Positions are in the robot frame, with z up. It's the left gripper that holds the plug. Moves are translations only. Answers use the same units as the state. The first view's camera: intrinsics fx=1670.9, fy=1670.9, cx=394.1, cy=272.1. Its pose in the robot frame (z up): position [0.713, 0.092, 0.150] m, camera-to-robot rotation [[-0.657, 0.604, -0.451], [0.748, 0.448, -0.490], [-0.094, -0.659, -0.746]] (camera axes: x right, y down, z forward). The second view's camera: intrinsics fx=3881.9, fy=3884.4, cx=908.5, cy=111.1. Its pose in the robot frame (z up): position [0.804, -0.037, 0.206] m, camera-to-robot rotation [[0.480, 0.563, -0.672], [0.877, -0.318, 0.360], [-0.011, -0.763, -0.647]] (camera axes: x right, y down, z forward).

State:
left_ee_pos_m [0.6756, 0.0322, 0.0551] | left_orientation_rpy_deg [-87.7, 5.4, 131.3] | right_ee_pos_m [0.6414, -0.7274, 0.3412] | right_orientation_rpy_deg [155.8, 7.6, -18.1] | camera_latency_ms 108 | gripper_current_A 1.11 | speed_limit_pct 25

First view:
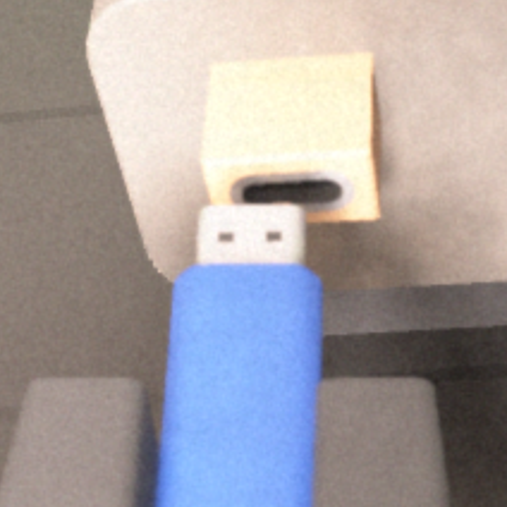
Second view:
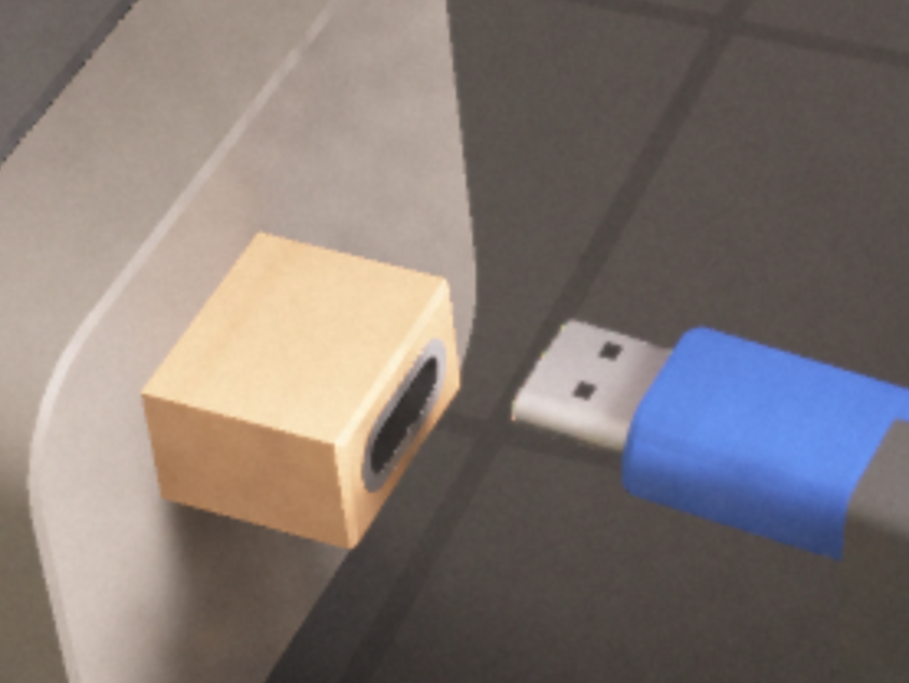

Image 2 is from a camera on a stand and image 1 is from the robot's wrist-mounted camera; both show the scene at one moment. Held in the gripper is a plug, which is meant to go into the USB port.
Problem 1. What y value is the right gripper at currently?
-0.7274 m
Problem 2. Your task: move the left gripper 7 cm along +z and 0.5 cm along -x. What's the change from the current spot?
[-0.0050, 0.0000, 0.0700]
